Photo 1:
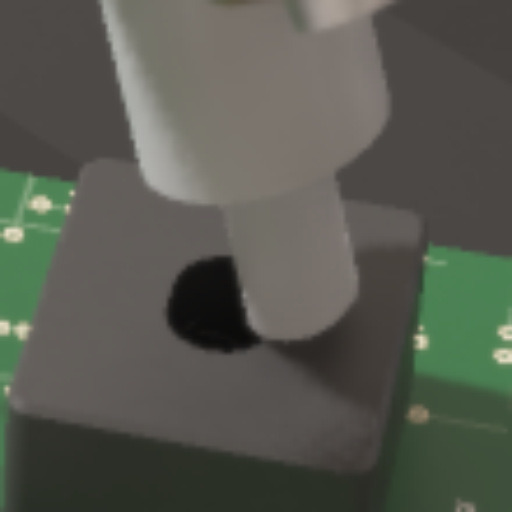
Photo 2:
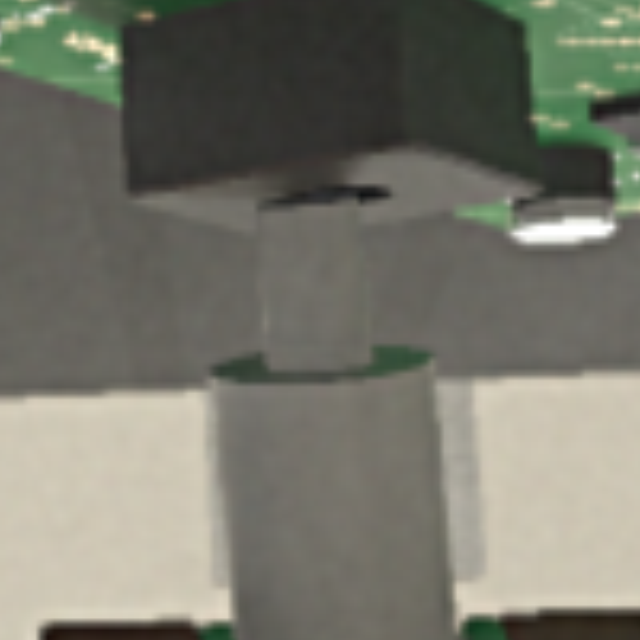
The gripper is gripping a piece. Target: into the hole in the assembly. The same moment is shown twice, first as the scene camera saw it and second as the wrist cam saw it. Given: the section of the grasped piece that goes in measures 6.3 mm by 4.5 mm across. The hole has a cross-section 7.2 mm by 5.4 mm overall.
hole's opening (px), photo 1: (224, 304)
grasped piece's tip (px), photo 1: (305, 308)
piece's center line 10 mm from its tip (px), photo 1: (264, 129)
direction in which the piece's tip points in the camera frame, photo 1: [0.22, 0.92, 0.34]
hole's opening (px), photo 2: (334, 198)
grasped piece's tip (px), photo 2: (305, 201)
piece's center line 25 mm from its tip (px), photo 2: (343, 615)
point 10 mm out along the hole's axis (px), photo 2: (345, 362)
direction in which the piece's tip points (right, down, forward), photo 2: [-0.10, -0.99, -0.06]
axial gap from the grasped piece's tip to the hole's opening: 0.9 mm
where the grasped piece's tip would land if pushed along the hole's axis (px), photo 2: (304, 186)
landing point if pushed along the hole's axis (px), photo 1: (304, 321)
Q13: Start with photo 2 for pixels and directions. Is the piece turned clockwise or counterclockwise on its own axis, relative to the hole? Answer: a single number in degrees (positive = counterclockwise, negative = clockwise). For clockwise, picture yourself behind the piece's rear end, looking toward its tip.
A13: -21
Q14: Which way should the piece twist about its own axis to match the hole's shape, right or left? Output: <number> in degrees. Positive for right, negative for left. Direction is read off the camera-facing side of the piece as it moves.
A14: -21
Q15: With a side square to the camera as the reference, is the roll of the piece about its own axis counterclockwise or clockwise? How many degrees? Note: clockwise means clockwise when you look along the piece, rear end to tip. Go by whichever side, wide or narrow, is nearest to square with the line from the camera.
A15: Unclear from this view: somewhere between 14 degrees clockwise and 14 degrees counterclockwise. A closer look or another angle would help.
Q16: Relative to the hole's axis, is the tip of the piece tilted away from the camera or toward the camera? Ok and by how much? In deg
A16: toward, 19 degrees
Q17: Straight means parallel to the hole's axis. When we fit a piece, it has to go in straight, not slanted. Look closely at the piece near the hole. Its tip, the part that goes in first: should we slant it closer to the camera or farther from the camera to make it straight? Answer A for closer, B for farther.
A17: B
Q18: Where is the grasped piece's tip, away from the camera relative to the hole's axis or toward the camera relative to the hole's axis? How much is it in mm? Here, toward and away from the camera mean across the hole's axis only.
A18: toward, 3.6 mm
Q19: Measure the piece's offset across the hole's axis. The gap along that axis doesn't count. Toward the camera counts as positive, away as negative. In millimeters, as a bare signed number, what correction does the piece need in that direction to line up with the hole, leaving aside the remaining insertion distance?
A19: -3.6
